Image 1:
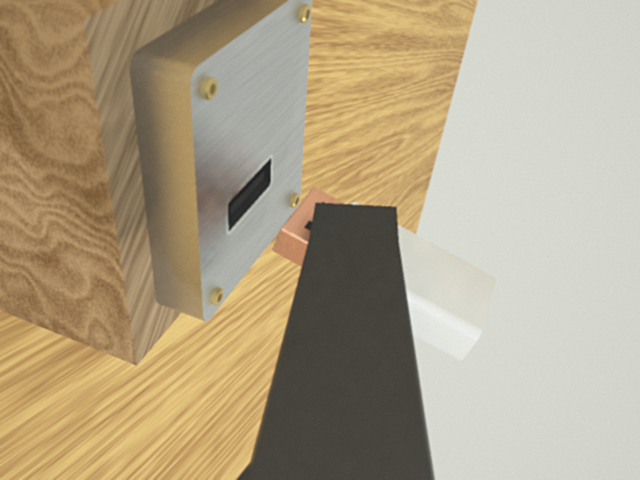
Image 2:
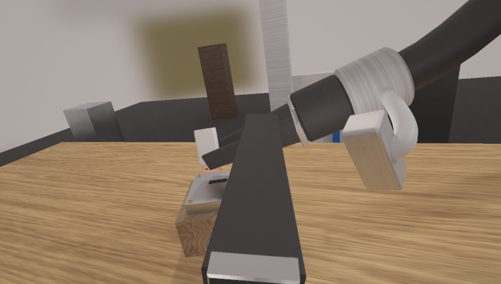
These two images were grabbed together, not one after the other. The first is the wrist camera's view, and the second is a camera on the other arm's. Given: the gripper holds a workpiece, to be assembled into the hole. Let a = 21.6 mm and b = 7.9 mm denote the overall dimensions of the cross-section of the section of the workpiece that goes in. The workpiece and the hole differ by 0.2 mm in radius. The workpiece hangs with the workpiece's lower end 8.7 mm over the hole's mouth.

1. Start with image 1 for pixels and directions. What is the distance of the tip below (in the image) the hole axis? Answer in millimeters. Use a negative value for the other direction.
2.5

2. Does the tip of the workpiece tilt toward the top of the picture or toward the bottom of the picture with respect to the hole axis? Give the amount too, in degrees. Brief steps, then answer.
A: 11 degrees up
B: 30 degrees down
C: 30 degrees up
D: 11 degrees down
Tip at (293, 217)
50 mm back along its center line: (472, 314)
If it were straight, that would be at (490, 279)
The difference has a component of 40.3 px toward the bottom of the picture
At about 4.22 px/mm, that's 40.3 / 4.22 = 9.5 mm
Its tail end leans asin(9.5 / 50) = 11° that way, so its tip points toward the top of the picture
So: A

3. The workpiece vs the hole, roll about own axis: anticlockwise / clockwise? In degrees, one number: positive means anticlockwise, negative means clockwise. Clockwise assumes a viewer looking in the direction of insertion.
-4

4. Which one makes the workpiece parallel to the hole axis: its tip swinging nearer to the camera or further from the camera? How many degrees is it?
10 degrees further

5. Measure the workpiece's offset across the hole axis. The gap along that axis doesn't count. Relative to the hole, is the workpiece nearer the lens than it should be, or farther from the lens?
Farther

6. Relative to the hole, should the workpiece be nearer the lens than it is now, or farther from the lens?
Nearer
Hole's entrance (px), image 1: (250, 193)
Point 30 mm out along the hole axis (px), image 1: (368, 229)
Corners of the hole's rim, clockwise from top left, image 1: (271, 156), (270, 184), (228, 232), (227, 203)
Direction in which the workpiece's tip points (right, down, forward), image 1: [-0.88, -0.48, 0.08]
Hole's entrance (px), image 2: (218, 181)
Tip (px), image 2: (212, 171)
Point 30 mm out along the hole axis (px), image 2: (213, 158)
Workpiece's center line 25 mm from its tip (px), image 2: (208, 151)
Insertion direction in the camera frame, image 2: [0.14, 0.92, 0.36]
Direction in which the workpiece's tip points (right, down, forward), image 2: [0.15, 0.98, 0.11]
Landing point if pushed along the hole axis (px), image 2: (213, 178)
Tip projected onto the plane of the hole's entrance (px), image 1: (262, 207)
